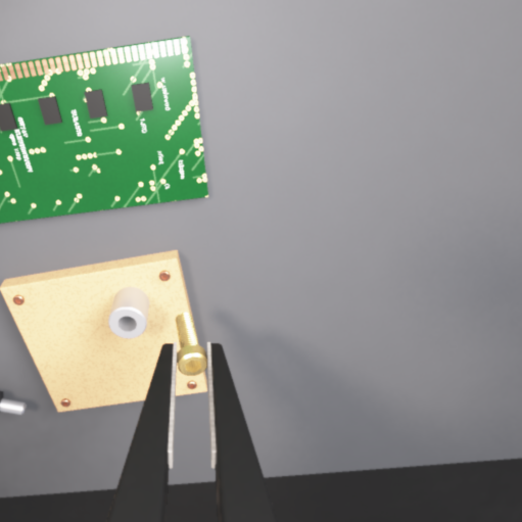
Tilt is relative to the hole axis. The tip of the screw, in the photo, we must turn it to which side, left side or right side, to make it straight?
right
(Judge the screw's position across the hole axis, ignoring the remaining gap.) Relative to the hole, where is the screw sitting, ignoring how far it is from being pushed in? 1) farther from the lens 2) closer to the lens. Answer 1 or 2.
2
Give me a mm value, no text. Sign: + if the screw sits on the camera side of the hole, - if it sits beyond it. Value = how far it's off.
6
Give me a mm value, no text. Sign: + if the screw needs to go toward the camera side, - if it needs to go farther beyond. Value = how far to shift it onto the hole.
-6
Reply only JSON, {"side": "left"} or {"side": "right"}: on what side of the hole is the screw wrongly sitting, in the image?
{"side": "right"}
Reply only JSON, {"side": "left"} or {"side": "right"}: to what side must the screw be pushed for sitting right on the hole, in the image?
{"side": "left"}
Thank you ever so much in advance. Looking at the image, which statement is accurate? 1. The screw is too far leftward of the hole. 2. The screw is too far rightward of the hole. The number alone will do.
2
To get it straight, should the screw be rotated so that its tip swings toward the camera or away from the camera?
Away from the camera
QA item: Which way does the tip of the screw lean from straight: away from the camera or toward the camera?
The tip leans 3° toward the camera.
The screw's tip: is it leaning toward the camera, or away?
toward
